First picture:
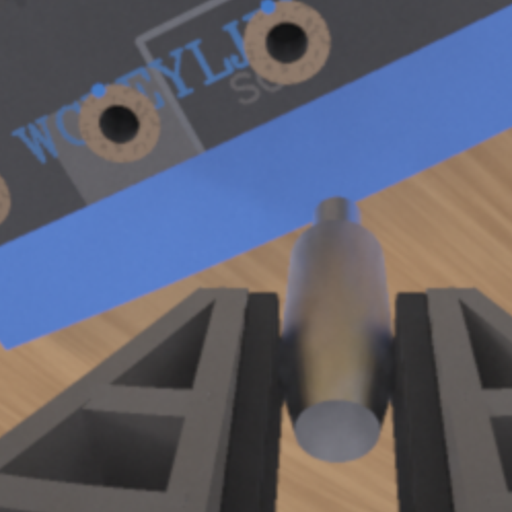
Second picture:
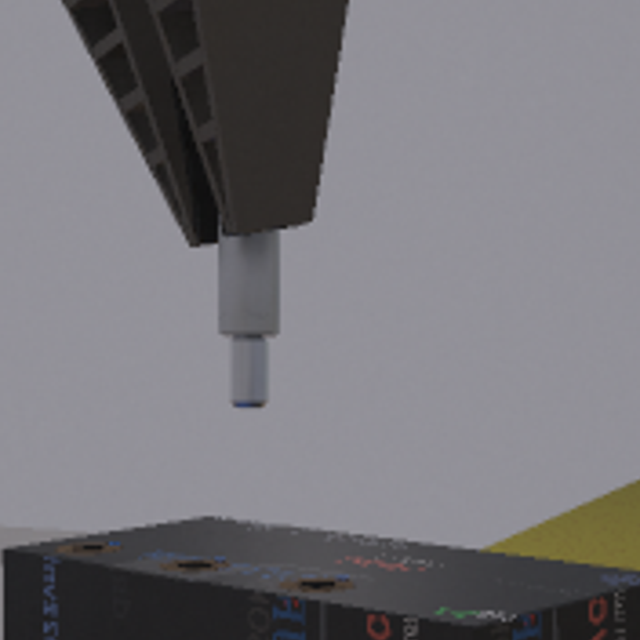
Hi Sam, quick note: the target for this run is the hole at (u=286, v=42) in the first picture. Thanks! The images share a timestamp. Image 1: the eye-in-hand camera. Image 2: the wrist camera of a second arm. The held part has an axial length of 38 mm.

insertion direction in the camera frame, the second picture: [0.02, 1.00, 0.01]
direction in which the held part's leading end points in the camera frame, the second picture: [0.00, 1.00, -0.08]
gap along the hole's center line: 28.2 mm
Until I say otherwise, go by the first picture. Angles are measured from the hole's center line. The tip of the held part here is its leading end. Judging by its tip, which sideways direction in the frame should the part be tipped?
Left
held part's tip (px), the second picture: (248, 408)
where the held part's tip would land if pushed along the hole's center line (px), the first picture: (321, 125)
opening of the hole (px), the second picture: (317, 585)
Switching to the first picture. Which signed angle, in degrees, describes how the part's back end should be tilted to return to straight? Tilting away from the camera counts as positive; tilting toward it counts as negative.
+3°
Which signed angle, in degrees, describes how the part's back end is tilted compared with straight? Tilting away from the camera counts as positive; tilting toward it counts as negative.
-3°
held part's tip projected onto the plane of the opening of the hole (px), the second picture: (252, 596)
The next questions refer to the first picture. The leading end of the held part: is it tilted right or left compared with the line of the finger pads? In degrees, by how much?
0°
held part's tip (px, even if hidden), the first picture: (337, 215)
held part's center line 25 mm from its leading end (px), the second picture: (249, 241)
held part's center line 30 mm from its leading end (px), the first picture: (337, 371)
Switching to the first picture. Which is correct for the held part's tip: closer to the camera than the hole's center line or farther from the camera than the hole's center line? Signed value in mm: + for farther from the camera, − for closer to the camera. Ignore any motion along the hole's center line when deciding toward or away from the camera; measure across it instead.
12.9
